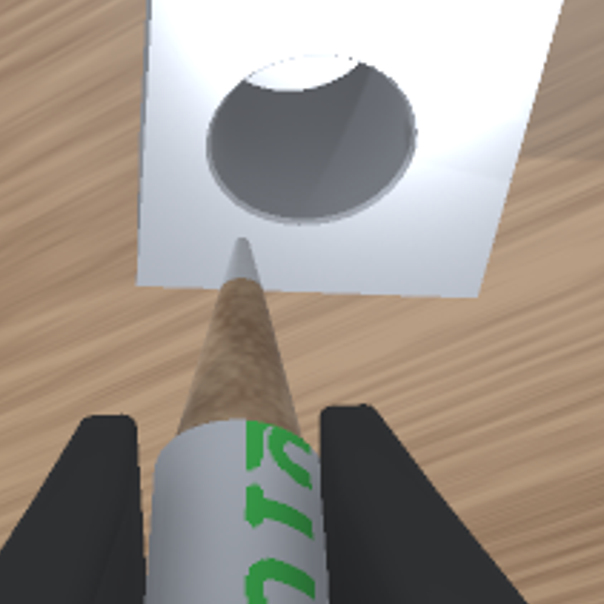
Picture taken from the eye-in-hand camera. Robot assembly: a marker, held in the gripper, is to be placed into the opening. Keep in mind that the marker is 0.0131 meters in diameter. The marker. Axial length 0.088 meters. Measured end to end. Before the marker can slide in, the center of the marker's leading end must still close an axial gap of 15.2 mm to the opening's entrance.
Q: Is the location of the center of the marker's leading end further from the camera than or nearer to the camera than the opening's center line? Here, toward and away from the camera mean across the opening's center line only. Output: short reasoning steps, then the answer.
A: Leading end at (242, 242), opening at (310, 144)
Gap along the axis ≈ 15.2 mm
Pushed straight in, it lands at (235, 142)
Its miss has a component of 10.2 px nearer to the camera
Scale that way ≈ 8.28 px/mm
Offset = 10.2 / 8.28 = 1.2 mm
Answer: nearer
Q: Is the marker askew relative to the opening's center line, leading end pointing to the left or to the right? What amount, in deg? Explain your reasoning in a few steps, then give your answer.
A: Leading end at (242, 242)
30 mm back along its center line: (237, 500)
If it were straight, that would be at (257, 498)
The difference has a component of 20.1 px to the left
At about 13.19 px/mm, that's 20.1 / 13.19 = 1.5 mm
Its rear end leans asin(1.5 / 30) = 3° that way, so its leading end points to the right
Answer: right, 3°
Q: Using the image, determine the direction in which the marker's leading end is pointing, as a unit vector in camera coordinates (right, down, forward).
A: [0.08, -0.72, 0.69]
